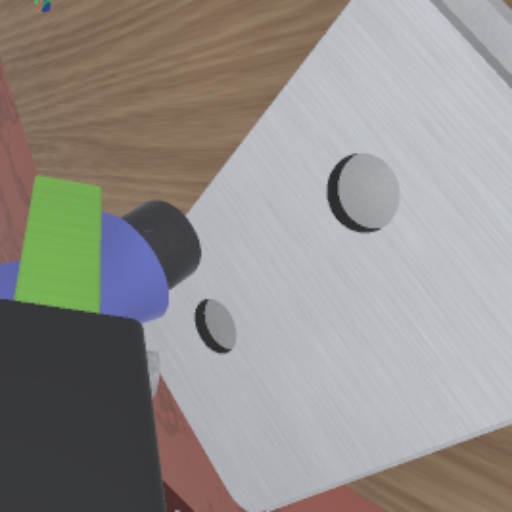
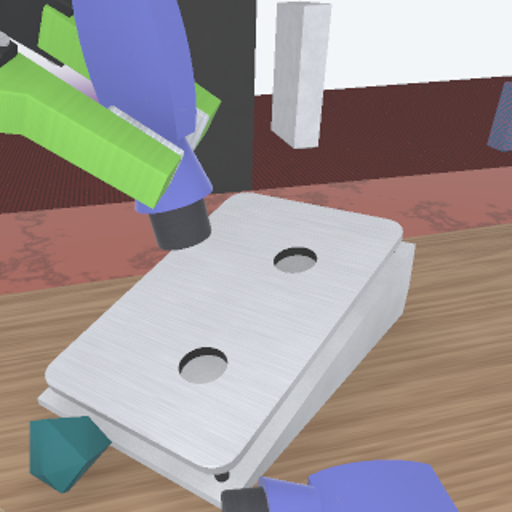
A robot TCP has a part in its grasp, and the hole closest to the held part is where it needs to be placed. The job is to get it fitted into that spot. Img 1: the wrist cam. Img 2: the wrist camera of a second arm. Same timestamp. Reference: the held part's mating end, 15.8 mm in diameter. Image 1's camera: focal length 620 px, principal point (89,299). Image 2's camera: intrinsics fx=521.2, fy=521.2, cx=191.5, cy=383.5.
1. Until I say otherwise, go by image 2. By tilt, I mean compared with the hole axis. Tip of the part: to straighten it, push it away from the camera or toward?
Away

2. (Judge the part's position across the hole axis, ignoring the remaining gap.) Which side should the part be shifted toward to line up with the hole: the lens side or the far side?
the far side

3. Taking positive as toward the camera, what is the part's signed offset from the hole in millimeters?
+2.1 mm

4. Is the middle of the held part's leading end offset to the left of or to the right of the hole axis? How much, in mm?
Right, 3.7 mm

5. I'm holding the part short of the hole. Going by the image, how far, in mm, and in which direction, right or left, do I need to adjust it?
3.7 mm, left

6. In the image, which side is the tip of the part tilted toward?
Right

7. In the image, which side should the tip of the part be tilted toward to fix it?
Left
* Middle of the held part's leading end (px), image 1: (170,237)
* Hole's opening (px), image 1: (361,193)
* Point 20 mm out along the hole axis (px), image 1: (303,212)
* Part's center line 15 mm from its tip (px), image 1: (110,277)
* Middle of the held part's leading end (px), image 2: (185,239)
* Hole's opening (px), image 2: (202,364)
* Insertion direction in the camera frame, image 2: [0.18, 0.65, 0.74]
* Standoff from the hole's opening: 53.1 mm
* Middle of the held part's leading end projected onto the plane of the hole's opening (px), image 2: (213,366)
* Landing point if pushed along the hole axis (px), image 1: (347,182)

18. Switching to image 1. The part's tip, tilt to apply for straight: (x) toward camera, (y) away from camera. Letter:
y

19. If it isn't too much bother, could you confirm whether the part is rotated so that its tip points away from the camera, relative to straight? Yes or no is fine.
No

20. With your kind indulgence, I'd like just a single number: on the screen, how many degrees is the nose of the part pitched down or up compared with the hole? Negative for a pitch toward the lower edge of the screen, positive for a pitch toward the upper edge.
+14°

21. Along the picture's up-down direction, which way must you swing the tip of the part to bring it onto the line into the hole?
Downward
